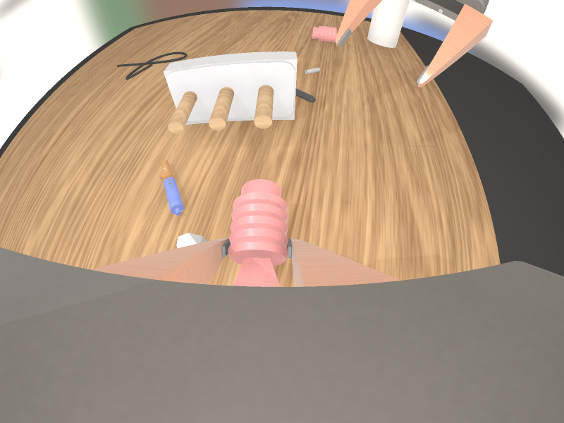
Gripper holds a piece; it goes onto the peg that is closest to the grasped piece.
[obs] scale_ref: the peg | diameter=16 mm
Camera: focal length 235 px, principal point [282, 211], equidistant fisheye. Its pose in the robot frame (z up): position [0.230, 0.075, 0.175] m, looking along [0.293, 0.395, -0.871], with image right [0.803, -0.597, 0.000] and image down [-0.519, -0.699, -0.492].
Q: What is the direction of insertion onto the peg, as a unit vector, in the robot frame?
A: [0.60, 0.80, 0.00]
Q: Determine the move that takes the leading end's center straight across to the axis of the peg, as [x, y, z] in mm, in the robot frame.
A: [-1.9, 1.4, 1.1]
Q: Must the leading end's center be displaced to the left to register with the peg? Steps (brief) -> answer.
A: Leading end at [261, 190], peg at [263, 122]
Gap along the axis ≈ 73.6 mm
Pushed straight on, it lands at [265, 122]
Its miss has a component of 2.8 px to the right
Scale that way ≈ 1.13 px/mm
Offset = 2.8 / 1.13 = 2.5 mm
So: Yes
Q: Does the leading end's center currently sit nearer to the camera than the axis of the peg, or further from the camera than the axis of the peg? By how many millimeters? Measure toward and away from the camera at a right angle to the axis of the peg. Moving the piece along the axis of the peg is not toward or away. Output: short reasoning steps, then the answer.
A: Leading end at [261, 190], peg at [263, 122]
Gap along the axis ≈ 73.6 mm
Pushed straight on, it lands at [265, 122]
Its miss has a component of 0.7 px further from the camera
Scale that way ≈ 0.86 px/mm
Offset = 0.7 / 0.86 = 0.8 mm
So: Further, 0.8 mm
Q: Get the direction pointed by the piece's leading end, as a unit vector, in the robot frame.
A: [0.60, 0.80, 0.00]
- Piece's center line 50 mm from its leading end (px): [257, 260]
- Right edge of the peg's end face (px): [272, 122]
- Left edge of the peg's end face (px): [254, 121]
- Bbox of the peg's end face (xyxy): [254, 115, 272, 128]
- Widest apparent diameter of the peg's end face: 18 px
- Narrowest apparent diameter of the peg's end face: 14 px
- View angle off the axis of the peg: 39°
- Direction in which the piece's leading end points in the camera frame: [0.00, -0.87, 0.49]
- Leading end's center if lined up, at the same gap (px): [257, 189]
